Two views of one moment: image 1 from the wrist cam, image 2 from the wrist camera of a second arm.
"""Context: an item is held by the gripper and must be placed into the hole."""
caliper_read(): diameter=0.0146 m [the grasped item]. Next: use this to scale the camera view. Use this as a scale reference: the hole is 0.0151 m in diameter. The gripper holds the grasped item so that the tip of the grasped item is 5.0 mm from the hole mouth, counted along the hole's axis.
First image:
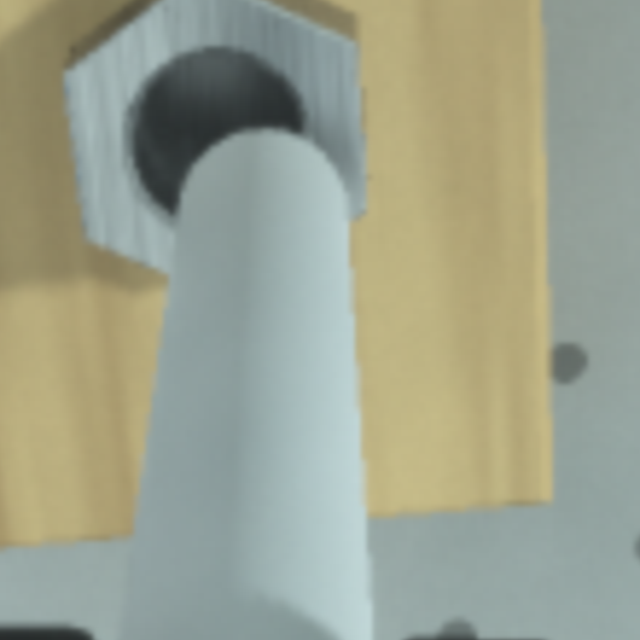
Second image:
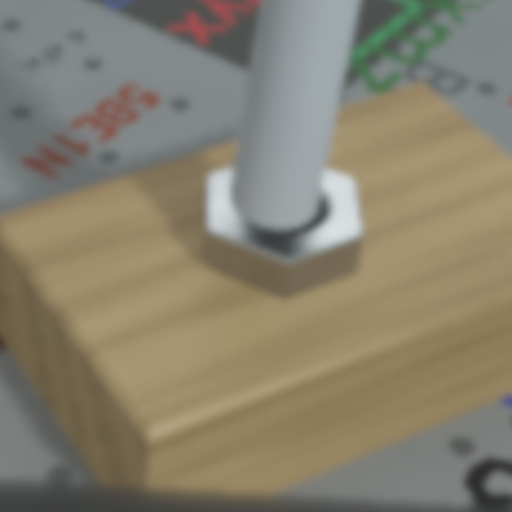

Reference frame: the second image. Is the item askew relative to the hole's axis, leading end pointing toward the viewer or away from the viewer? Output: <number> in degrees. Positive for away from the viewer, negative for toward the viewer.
-1
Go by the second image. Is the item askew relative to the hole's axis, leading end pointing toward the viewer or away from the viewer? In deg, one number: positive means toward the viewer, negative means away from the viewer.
1
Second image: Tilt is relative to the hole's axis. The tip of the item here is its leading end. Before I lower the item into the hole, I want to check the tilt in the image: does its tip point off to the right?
No
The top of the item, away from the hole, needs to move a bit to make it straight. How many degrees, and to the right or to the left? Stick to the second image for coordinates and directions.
5° to the left
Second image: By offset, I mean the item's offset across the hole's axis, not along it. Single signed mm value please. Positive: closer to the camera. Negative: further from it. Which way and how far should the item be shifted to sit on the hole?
-5.8
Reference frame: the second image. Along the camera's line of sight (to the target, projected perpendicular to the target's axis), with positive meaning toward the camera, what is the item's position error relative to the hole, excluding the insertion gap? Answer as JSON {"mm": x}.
{"mm": 5.8}
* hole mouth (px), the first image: (216, 146)
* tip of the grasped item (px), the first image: (262, 216)
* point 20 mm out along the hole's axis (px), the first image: (204, 228)
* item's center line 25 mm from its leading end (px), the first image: (258, 304)
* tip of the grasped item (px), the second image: (273, 200)
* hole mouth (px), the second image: (283, 203)
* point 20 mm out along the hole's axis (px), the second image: (291, 106)
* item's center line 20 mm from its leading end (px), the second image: (291, 101)
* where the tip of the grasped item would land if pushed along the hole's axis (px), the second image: (270, 224)
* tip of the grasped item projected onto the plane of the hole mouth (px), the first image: (264, 195)
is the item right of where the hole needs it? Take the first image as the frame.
yes
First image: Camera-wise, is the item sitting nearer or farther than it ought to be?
farther
